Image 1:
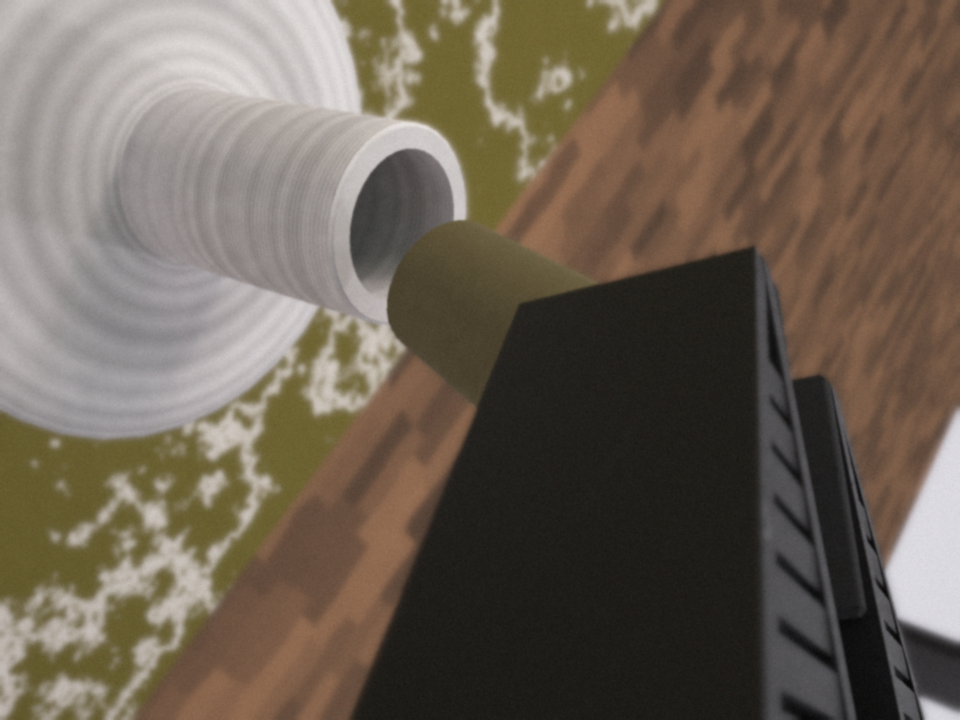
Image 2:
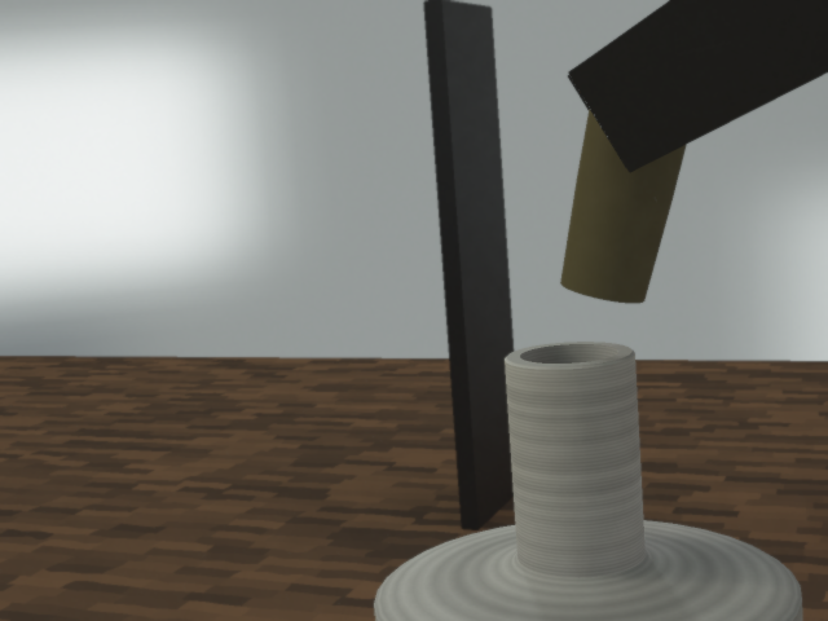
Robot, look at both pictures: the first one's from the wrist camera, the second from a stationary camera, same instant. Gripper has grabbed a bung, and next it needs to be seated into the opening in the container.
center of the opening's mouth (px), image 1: (404,226)
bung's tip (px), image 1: (445,287)
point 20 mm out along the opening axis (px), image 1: (569,265)
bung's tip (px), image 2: (602,291)
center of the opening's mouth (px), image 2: (569,353)
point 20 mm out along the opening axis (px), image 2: (561,228)
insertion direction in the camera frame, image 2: [0.08, 0.99, 0.14]
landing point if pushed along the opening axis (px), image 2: (605,354)
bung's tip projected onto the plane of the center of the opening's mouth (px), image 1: (367,265)
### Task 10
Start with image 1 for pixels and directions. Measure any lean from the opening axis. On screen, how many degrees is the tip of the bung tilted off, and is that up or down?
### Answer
13.1°, up
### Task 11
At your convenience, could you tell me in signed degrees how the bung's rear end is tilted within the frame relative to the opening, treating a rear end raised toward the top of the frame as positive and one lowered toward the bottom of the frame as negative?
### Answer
-13.1°
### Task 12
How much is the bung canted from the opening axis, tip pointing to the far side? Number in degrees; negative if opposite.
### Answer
7.4
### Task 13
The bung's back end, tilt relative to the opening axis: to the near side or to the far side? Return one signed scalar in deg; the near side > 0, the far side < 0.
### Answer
7.4
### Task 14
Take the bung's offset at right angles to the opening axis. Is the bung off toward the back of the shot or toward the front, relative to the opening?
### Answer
Toward the front
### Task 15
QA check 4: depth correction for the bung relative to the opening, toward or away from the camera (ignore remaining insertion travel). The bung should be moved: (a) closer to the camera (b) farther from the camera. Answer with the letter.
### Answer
b
